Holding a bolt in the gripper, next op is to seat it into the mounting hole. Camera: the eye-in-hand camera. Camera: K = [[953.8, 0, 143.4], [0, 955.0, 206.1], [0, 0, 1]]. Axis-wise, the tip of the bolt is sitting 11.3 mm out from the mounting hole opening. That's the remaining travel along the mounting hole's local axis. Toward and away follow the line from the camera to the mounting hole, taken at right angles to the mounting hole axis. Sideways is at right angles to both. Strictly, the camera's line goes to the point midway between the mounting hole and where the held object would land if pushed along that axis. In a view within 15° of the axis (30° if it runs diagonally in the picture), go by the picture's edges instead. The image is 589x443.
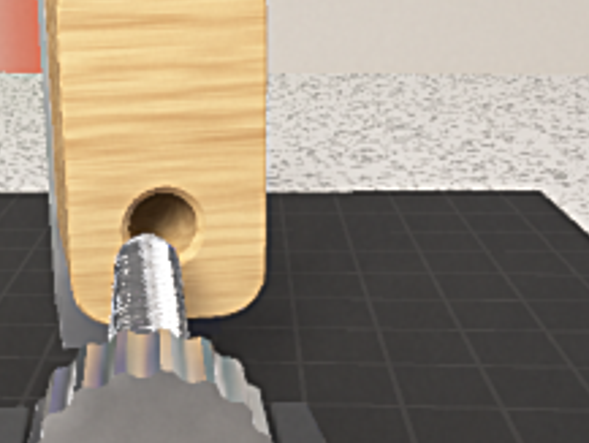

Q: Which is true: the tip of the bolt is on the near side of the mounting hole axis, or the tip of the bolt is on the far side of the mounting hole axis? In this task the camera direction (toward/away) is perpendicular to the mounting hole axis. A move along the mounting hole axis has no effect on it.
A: Far side

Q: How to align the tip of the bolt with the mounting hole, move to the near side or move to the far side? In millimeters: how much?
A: 2 mm to the near side

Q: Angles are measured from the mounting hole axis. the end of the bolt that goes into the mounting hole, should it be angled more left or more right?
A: left

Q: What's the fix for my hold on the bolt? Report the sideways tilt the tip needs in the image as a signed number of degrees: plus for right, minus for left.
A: -8°

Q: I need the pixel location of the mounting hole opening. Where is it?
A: [164, 228]

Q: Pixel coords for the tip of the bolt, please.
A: [147, 264]

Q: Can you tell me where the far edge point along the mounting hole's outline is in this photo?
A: [178, 257]

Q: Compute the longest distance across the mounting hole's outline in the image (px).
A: 70

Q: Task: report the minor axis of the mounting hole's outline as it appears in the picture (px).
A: 66

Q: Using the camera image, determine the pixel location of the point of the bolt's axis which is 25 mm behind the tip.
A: [148, 307]

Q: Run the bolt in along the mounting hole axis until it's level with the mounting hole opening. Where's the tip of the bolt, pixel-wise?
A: [140, 249]
